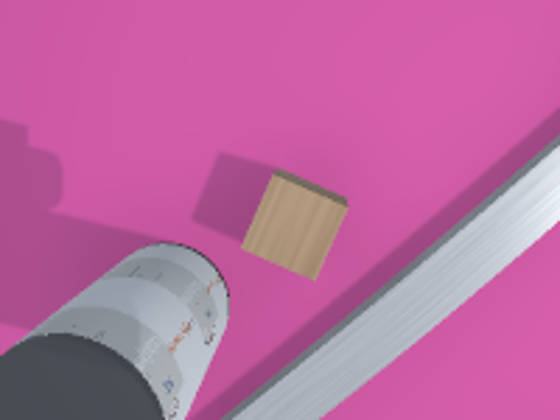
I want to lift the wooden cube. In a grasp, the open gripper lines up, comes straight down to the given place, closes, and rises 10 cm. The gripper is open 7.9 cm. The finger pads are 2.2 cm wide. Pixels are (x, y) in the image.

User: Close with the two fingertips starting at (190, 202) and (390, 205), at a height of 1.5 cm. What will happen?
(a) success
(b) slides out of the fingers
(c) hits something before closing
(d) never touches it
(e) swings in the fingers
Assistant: a
